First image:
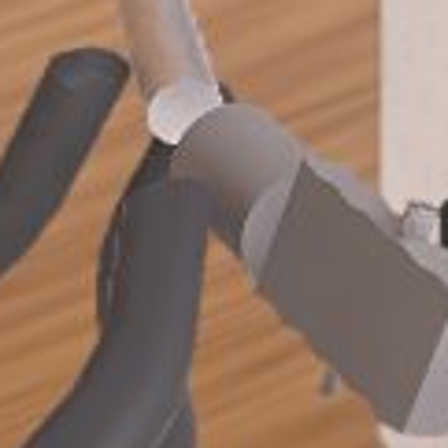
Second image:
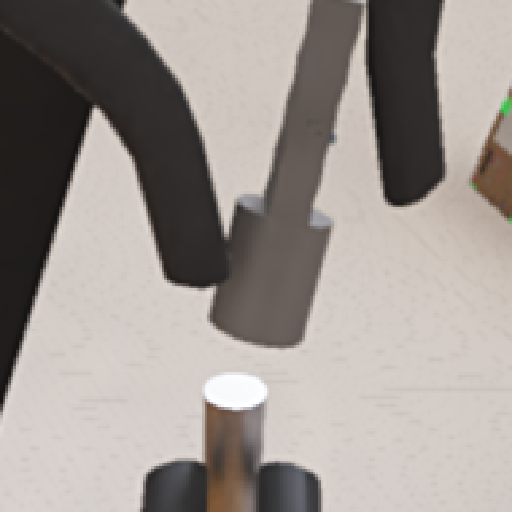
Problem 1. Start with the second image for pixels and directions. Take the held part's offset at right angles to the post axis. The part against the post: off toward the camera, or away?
away

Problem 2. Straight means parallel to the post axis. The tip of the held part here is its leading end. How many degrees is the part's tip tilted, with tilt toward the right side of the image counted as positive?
-12°

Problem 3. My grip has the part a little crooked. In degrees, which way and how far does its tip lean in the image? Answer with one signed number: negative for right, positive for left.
12°

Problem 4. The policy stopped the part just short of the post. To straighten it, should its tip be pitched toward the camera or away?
Its tip should be pitched away from the camera.

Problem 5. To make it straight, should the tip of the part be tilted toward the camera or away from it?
The tip should be tilted 13° away from the camera.

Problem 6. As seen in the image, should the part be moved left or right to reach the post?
Left
